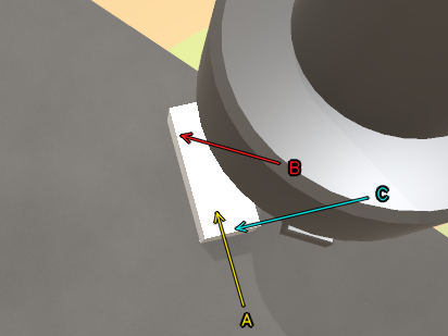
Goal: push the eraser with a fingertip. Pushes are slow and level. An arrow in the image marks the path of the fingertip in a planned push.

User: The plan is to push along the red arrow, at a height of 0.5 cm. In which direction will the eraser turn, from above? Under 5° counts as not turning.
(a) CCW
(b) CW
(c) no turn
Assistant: a
